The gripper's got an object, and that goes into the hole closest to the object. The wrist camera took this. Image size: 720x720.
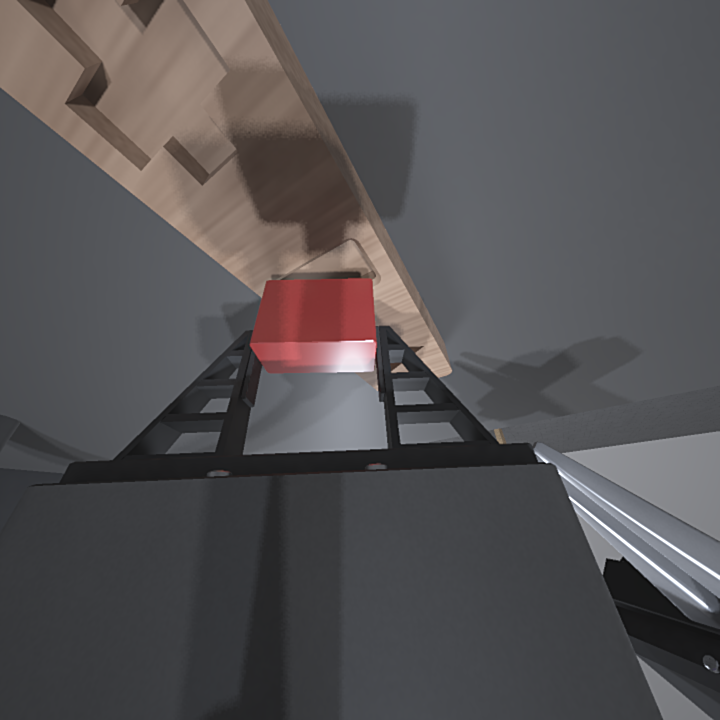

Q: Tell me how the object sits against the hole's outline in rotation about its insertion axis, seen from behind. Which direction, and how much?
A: Clockwise, 29 degrees
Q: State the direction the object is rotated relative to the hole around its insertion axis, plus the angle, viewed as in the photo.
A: clockwise, 29°
